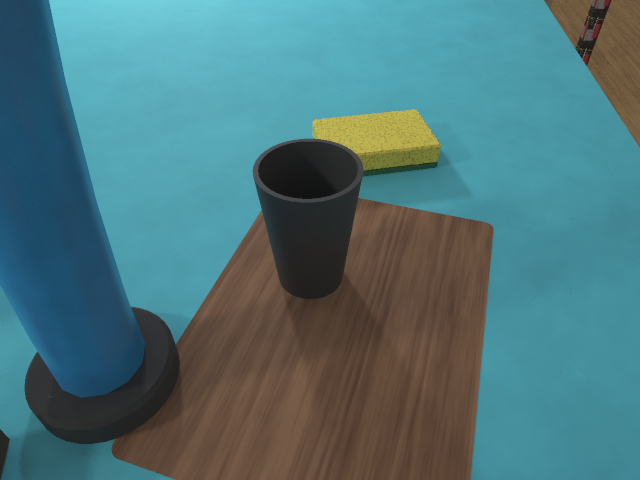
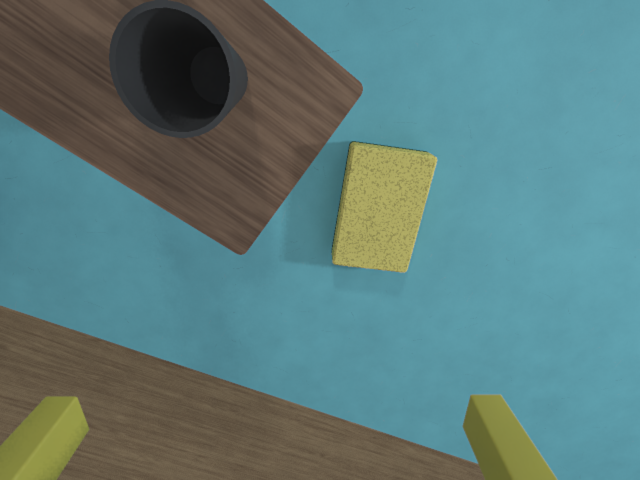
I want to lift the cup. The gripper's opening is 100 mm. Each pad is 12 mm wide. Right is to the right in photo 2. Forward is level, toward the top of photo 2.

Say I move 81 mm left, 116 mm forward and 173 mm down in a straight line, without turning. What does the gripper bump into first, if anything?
Nothing
